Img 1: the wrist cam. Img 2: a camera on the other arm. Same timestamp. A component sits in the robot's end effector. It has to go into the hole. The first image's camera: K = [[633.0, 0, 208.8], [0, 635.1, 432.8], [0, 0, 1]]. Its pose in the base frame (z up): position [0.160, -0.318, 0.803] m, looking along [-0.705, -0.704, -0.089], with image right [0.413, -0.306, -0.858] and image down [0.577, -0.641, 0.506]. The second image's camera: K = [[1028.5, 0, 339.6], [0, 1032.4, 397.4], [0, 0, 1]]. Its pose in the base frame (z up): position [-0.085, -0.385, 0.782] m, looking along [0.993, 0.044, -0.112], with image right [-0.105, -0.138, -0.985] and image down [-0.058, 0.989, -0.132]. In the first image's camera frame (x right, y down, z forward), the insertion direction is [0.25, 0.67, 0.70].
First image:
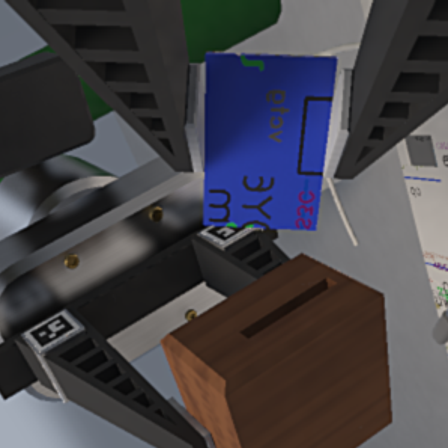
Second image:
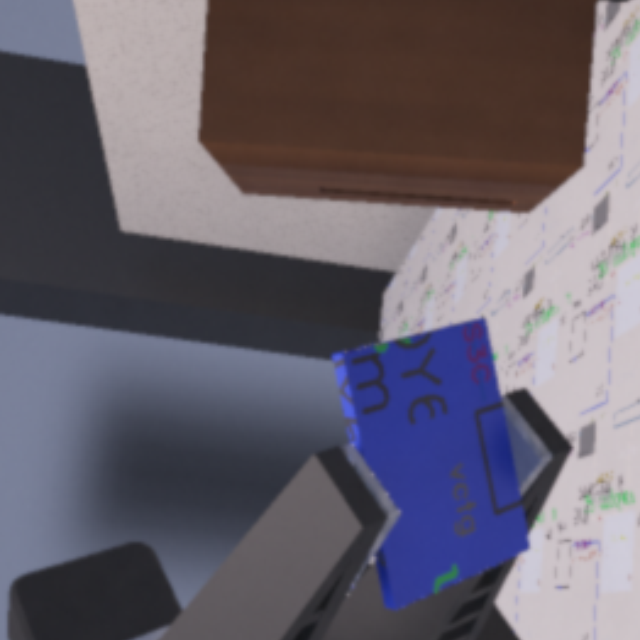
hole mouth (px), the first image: (288, 307)
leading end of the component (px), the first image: (259, 226)
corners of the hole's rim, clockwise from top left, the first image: (239, 332), (326, 277), (337, 283), (248, 338)
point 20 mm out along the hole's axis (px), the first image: (273, 228)
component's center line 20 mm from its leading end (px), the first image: (266, 126)
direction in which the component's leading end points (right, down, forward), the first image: [-0.01, 0.76, 0.65]
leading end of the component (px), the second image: (412, 334)
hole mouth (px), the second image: (417, 196)
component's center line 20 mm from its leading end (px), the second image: (443, 488)
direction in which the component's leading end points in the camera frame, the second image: [-0.20, -0.97, -0.10]
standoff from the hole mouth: 18 mm
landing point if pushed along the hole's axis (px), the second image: (423, 189)
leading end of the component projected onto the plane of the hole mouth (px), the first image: (274, 296)
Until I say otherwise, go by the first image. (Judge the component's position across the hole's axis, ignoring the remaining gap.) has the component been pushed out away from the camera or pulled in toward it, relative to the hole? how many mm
pushed out away from the camera, 5 mm
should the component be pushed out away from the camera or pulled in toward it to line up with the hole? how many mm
pulled in toward the camera, 5 mm
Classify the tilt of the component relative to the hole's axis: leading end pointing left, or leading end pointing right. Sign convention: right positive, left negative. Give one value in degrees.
-15
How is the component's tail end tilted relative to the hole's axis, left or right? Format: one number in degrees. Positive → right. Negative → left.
15
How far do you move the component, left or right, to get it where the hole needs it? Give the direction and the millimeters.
3 mm right
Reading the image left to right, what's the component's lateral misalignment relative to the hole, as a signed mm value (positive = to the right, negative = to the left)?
-3 mm
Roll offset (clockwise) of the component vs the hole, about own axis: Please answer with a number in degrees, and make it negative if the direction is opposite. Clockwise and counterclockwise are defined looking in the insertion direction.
37
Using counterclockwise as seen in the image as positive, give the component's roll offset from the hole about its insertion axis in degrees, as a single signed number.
-37
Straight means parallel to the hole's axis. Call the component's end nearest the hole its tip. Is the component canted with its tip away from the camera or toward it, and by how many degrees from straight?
Tip toward the camera, 5°
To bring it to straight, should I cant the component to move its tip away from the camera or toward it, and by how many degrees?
Tip away from the camera, 5°
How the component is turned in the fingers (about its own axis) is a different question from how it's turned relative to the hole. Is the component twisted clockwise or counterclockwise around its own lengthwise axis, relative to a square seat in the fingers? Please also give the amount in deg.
0°
